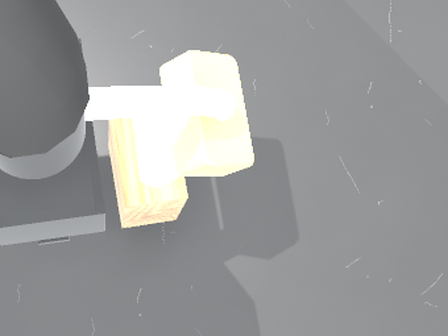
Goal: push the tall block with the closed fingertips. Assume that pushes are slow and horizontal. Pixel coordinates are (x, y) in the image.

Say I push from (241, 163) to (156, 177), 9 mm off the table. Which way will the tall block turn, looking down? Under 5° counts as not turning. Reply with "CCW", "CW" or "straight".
straight
